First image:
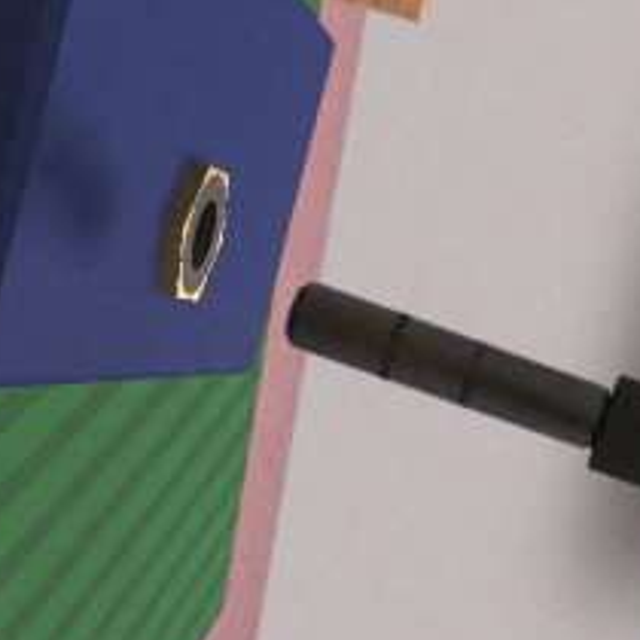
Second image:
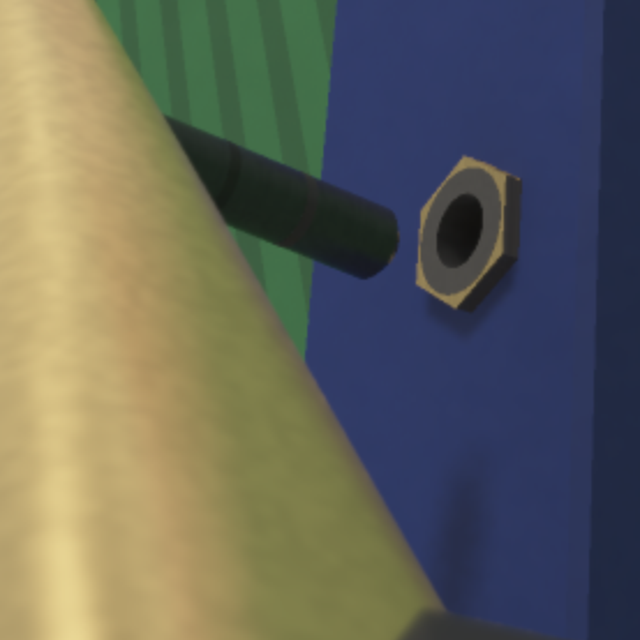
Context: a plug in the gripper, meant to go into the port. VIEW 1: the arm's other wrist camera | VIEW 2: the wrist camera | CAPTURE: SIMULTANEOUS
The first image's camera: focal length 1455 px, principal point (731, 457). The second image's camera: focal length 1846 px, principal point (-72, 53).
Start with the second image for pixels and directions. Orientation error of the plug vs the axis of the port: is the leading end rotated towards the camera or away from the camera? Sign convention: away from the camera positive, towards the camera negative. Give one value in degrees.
3
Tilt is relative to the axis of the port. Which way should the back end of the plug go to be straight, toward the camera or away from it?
Away from the camera, by 3°.
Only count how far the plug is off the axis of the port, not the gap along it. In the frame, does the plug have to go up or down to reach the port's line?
It has to go up in the frame.
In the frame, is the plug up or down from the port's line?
It's down from the line in the frame.
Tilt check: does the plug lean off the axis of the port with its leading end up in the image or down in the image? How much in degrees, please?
5° down
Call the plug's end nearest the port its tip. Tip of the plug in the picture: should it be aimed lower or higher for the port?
higher
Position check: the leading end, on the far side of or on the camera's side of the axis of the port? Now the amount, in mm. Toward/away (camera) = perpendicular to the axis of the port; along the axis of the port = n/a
6.3 mm to the camera's side
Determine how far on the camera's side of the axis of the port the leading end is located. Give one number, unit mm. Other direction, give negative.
6.3
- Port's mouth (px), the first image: (203, 235)
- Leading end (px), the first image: (293, 310)
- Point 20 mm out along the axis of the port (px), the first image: (414, 292)
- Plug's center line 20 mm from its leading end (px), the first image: (503, 385)
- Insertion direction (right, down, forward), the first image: [-0.96, -0.25, -0.12]
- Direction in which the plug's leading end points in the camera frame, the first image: [-0.93, -0.33, -0.18]
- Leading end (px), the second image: (381, 246)
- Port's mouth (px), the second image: (459, 230)
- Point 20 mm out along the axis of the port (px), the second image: (260, 169)
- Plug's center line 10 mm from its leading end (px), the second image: (283, 206)
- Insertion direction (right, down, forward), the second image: [0.92, 0.29, 0.27]
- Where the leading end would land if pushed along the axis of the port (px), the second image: (488, 279)
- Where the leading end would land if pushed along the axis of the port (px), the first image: (176, 278)
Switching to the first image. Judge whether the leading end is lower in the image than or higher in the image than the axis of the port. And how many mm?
4.5 mm lower
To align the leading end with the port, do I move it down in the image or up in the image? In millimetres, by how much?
4.5 mm up
